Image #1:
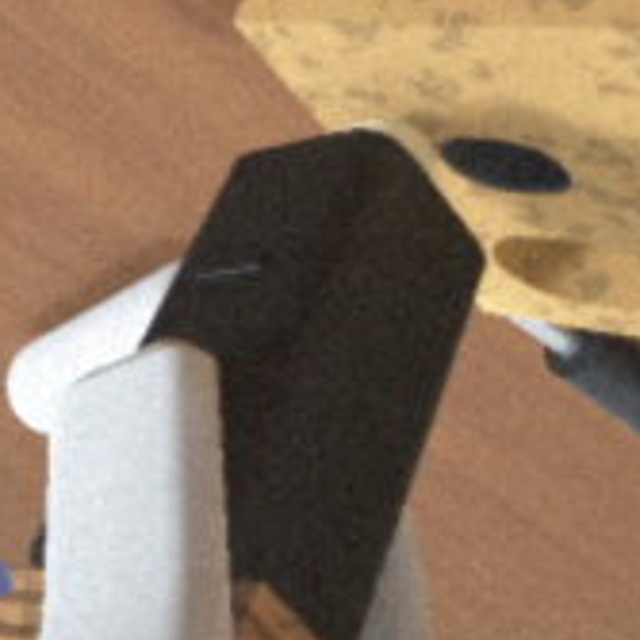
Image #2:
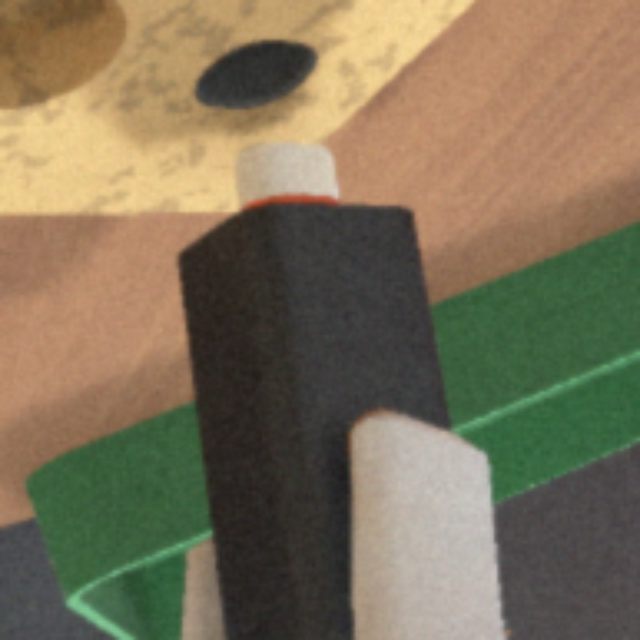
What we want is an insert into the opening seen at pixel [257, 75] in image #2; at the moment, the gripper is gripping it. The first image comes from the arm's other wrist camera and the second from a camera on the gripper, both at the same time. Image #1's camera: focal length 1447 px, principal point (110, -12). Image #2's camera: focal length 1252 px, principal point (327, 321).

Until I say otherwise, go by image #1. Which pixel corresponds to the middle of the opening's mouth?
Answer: (504, 166)

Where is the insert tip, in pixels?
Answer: (384, 150)

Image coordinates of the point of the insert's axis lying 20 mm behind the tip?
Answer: (314, 311)

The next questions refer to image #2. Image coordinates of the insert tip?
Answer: (282, 157)

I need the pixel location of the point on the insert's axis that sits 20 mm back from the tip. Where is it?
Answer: (310, 345)

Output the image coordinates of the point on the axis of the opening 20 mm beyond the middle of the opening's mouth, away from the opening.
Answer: (340, 254)

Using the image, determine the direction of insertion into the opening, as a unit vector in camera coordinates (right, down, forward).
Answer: [-0.40, -0.87, 0.29]

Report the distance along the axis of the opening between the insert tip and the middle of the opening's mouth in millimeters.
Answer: 3.6 mm

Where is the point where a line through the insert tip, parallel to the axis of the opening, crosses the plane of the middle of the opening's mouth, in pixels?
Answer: (268, 128)

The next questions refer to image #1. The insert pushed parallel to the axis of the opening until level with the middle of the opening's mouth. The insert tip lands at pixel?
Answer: (396, 118)

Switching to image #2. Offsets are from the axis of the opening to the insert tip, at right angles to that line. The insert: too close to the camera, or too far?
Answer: Too far

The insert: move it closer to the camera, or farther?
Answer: Closer

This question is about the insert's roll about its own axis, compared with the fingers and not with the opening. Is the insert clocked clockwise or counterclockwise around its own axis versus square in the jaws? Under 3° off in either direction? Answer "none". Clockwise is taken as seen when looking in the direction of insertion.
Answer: Counterclockwise

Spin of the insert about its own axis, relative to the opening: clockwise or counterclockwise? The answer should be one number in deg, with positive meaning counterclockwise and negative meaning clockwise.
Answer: 12

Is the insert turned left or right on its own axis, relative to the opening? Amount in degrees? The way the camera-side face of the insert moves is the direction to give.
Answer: 12° left

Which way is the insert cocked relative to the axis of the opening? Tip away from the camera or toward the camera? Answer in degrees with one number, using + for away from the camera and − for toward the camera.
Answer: -4

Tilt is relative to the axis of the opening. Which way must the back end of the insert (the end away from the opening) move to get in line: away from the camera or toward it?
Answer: Toward it

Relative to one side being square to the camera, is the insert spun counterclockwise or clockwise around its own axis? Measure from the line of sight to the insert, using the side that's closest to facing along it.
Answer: Clockwise

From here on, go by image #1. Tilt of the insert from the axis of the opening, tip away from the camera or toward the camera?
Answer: Away

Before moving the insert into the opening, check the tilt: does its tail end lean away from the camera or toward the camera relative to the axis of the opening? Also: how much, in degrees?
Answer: 16° toward
